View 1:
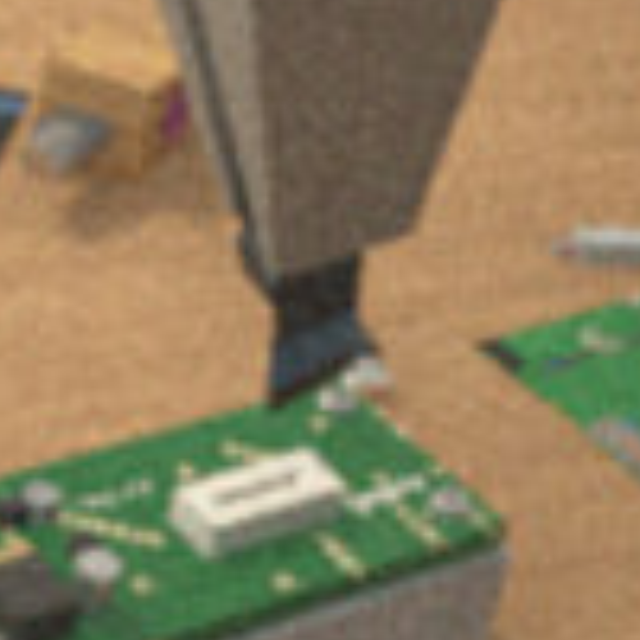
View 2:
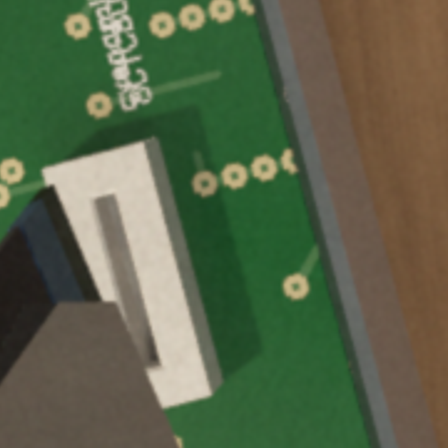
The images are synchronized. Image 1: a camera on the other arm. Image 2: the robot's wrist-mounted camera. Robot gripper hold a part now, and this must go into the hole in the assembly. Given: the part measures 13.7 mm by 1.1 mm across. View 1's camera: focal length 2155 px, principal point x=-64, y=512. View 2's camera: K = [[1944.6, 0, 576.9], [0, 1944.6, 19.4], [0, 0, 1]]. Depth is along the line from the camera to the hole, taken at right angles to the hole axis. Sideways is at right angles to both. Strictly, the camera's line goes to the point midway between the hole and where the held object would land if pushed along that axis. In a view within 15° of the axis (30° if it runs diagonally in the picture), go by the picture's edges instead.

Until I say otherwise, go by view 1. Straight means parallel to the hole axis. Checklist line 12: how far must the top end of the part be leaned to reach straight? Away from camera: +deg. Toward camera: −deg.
8°

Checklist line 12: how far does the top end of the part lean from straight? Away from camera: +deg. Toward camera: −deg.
-8°

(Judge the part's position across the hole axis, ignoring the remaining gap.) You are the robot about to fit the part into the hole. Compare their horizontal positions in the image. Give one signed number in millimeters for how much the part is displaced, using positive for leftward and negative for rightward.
-3.2 mm

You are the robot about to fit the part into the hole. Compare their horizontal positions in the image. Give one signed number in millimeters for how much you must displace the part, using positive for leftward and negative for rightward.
+3.2 mm

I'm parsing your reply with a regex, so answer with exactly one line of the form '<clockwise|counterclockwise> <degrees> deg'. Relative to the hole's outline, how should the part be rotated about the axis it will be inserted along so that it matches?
clockwise 5 deg

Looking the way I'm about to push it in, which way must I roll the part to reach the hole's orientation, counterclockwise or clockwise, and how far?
Clockwise, 5°.

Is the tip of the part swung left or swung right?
It's swung right.

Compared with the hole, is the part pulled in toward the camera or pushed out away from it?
Pushed out

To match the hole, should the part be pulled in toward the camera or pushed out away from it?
Pulled in

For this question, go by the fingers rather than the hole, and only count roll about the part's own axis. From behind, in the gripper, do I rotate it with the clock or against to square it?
with

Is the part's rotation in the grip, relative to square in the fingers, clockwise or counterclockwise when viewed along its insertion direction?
Counterclockwise
